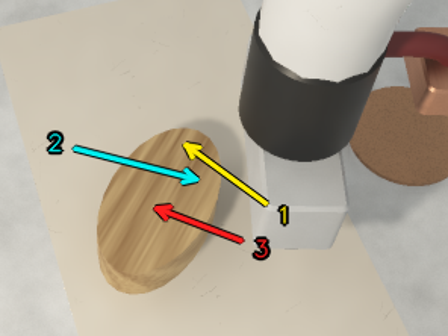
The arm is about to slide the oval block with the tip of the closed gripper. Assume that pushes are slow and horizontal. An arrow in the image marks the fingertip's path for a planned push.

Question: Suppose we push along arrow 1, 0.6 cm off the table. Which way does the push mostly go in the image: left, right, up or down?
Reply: left

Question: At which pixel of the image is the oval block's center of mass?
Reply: (159, 208)

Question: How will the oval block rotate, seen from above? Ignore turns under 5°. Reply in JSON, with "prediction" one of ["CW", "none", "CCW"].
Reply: {"prediction": "CCW"}
